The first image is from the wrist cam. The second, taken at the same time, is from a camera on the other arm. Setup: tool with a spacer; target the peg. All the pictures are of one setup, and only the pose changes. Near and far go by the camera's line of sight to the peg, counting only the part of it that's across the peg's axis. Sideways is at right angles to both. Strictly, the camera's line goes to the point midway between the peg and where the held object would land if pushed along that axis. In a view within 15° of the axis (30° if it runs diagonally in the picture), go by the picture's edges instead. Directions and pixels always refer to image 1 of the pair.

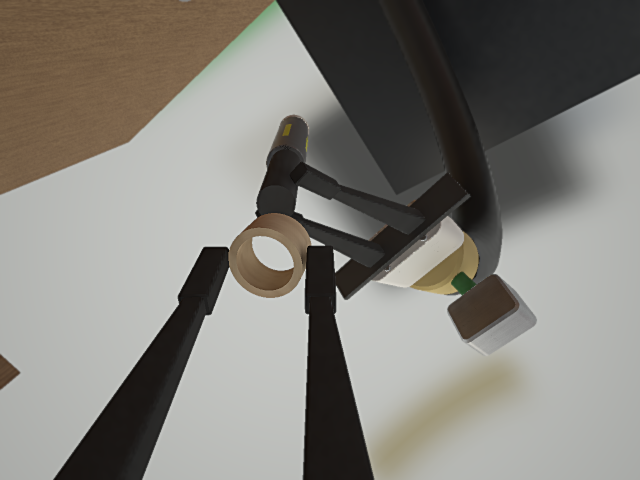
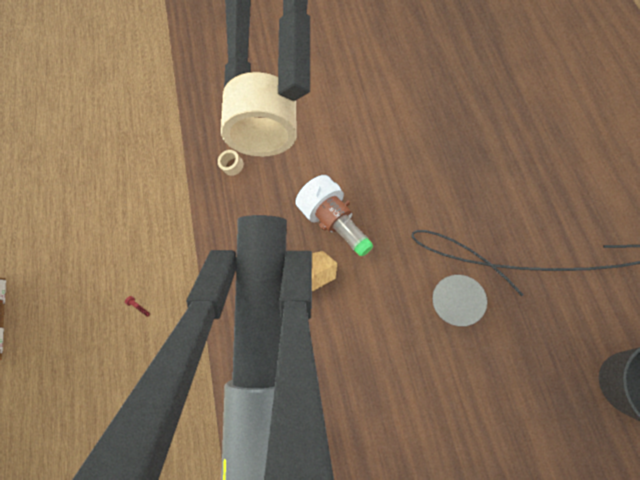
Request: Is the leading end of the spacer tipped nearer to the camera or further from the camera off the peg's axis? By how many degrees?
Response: Further, 4 deg
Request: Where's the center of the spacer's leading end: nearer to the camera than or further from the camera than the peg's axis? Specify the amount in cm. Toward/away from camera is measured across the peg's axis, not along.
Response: Further, 0.36 cm
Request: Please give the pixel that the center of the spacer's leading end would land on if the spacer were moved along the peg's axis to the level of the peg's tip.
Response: (284, 213)
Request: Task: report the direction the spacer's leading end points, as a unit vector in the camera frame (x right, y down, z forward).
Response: [0.20, -0.37, 0.91]

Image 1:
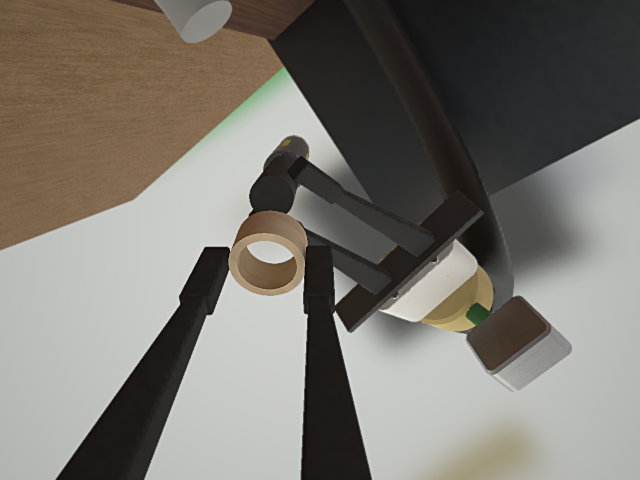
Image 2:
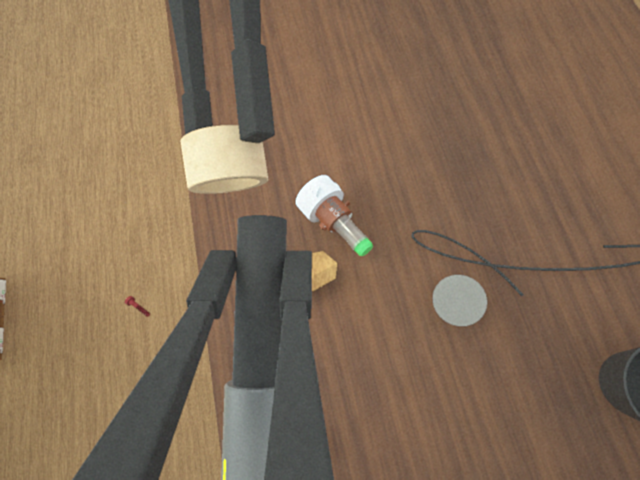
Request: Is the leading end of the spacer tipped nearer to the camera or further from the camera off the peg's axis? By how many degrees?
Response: Nearer, 11 deg
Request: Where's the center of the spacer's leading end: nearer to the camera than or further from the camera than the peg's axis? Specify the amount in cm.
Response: Further, 1.29 cm
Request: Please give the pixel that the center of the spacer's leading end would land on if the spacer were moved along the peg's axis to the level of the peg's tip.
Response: (275, 232)
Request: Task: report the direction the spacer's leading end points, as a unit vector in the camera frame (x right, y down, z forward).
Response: [0.02, -0.53, 0.85]
